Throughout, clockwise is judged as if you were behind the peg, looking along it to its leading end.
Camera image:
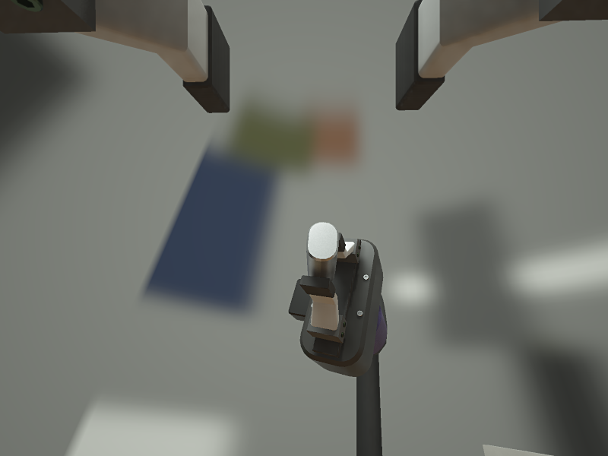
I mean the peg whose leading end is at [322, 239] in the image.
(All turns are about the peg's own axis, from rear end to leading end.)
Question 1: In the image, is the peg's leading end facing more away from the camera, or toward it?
Toward
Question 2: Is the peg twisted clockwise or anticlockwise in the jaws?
Clockwise
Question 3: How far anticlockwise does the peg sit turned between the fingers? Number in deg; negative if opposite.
-10.0
